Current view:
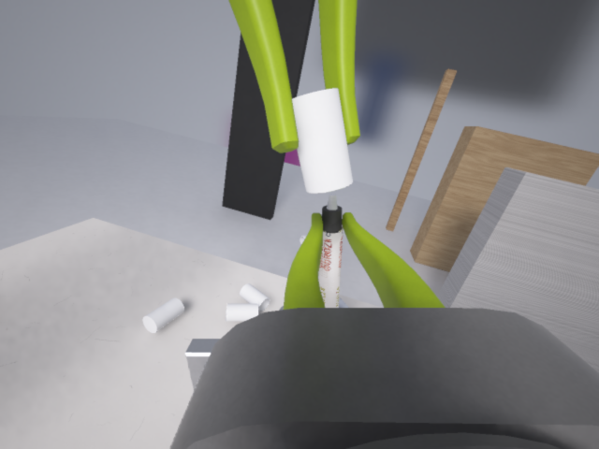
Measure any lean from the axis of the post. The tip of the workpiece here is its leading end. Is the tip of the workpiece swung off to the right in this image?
Yes.

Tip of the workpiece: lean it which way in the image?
Left

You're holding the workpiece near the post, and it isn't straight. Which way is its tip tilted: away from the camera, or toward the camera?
toward

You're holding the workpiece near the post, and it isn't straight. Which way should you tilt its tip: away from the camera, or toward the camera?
away

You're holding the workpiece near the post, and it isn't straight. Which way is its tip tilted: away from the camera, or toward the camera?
toward

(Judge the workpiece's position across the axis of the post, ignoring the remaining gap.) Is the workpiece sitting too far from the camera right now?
No

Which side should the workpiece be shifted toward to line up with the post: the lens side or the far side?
the far side

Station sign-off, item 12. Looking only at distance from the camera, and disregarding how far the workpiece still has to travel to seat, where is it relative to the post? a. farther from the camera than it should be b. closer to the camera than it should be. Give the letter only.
b

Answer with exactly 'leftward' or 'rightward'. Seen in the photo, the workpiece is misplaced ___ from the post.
leftward

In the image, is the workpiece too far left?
Yes

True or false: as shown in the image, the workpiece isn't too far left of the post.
False
